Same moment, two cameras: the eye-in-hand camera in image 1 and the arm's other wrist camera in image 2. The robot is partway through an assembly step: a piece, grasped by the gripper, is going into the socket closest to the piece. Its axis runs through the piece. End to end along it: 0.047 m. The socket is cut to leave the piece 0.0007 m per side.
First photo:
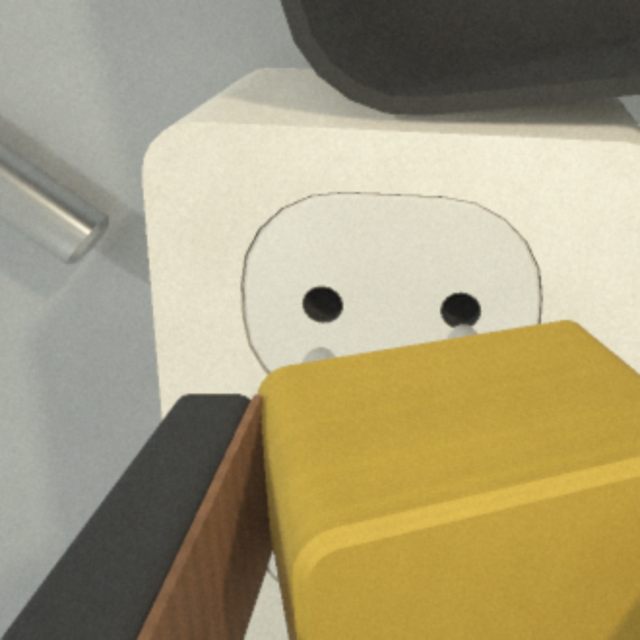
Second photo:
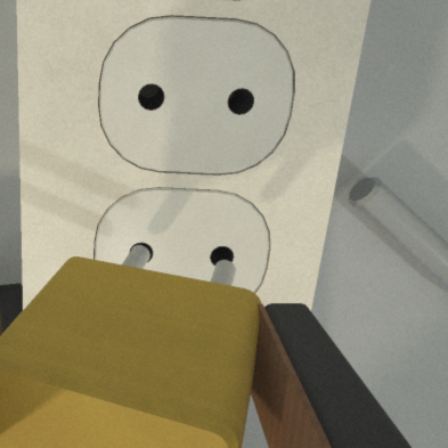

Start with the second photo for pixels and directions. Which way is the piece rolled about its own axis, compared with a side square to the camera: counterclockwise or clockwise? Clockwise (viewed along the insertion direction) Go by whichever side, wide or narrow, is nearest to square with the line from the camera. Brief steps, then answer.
Across its tip, its midline runs from (132, 250) to (235, 269)
Square to the camera, that would run from (135, 236) to (231, 284)
So it's rolled about 20° counterclockwise
So: Counterclockwise
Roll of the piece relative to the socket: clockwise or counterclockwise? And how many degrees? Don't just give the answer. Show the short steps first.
Across its tip, its midline runs from (132, 250) to (235, 269)
Matched to the socket, that would run from (132, 248) to (235, 271)
So it's rolled about 3° counterclockwise
So: 3 degrees counterclockwise
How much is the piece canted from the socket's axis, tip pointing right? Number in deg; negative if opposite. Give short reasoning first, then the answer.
Tip at (182, 259)
30 mm back along its center line: (137, 353)
If it were straight, that would be at (202, 348)
The difference has a component of 65.2 px left
At about 6.15 px/mm, that's 65.2 / 6.15 = 10.6 mm
Its back end leans asin(10.6 / 30) = 21° that way, so its tip points right
So: +21
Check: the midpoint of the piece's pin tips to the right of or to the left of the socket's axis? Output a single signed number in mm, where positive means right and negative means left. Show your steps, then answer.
Tip at (182, 259), socket at (181, 255)
Gap along the axis ≈ 7.1 mm
Pushed straight in, it lands at (179, 245)
Its miss has a component of 0.3 px left
Scale that way ≈ 4.28 px/mm
Offset = 0.3 / 4.28 = 0.1 mm
So: -0.1
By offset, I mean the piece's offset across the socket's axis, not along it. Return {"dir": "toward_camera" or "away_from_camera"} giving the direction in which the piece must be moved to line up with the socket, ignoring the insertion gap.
{"dir": "away_from_camera"}
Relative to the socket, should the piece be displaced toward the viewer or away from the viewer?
Away from the viewer
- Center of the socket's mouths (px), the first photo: (391, 307)
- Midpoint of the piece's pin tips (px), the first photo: (391, 349)
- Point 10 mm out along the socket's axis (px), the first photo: (383, 344)
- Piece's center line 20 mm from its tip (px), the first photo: (436, 424)
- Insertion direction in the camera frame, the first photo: [0.00, -0.31, 0.95]
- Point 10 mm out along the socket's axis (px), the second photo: (186, 276)
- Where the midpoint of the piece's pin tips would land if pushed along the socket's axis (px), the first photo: (397, 323)
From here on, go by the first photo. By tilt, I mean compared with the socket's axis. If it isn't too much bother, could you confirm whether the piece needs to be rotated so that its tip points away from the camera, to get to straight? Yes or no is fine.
No
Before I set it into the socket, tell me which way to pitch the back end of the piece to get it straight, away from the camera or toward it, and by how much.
Away from the camera by 10°
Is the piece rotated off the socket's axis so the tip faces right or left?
Left
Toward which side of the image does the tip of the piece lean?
Left
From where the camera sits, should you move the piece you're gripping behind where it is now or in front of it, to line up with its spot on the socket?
In front
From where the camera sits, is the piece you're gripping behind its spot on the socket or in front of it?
Behind
